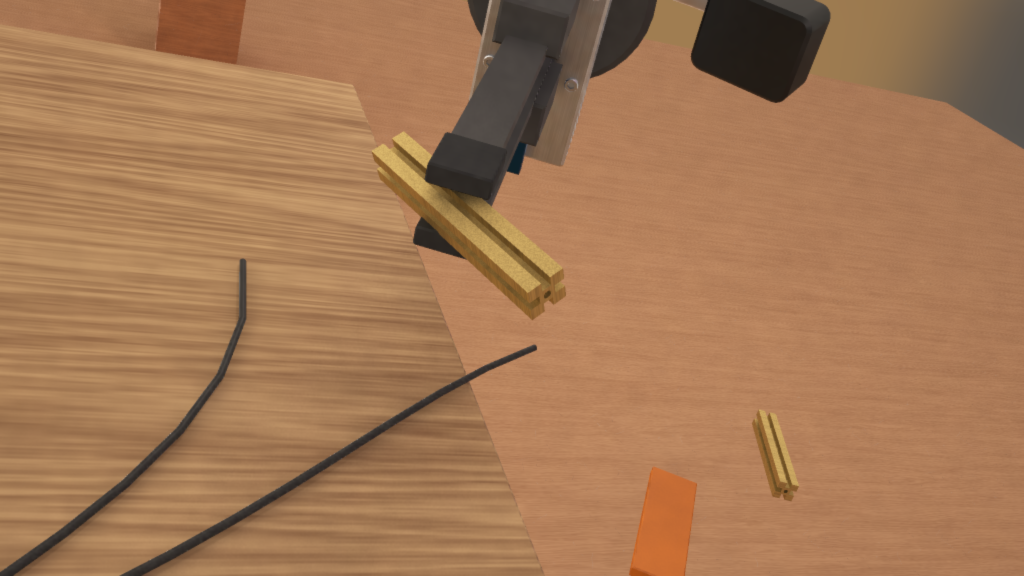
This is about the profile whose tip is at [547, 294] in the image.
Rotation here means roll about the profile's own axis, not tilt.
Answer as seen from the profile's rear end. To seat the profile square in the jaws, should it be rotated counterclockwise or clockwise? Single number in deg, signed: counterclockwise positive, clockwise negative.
+24
